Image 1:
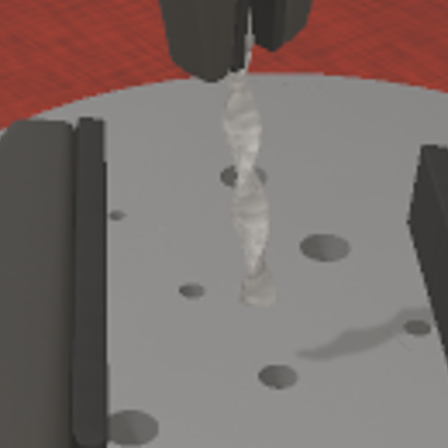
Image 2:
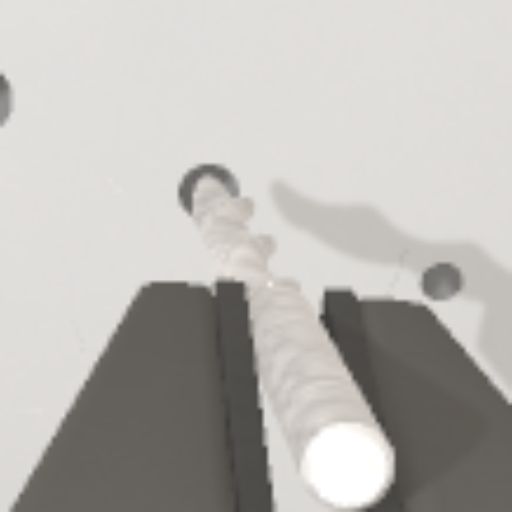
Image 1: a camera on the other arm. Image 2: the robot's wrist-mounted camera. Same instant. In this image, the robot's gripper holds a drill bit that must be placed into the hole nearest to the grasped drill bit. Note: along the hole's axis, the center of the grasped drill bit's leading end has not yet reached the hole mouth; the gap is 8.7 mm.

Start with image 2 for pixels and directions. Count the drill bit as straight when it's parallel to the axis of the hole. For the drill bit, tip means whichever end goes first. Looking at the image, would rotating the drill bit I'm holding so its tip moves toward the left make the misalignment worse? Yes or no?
Yes

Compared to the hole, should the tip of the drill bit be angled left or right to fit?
Right.

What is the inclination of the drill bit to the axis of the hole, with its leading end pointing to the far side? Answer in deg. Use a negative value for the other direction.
+9

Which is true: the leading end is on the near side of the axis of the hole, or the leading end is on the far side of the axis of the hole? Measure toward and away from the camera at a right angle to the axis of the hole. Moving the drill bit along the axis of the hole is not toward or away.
near side

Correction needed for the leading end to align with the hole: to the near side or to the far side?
far side

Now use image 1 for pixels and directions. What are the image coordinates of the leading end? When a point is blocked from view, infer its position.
[258, 302]

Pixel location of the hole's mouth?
[278, 376]

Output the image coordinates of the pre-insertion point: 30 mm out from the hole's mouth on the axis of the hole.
[286, 143]

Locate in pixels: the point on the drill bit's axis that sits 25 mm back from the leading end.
[237, 91]

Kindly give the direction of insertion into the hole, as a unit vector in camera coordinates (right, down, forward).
[0.05, 0.87, 0.50]

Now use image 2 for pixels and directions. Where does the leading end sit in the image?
[217, 200]

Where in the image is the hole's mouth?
[208, 192]

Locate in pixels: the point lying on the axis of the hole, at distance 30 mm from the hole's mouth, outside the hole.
[239, 379]

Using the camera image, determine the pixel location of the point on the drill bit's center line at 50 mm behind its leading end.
[335, 441]

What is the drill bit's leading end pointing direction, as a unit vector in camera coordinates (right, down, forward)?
[0.01, -0.24, 0.97]

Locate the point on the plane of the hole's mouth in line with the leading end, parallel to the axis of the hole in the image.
[210, 155]

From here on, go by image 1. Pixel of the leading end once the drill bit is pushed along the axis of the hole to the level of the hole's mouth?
[257, 366]

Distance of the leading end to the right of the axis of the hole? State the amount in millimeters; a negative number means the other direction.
-2

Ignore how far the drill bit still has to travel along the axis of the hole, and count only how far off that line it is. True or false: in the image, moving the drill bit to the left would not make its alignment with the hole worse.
False
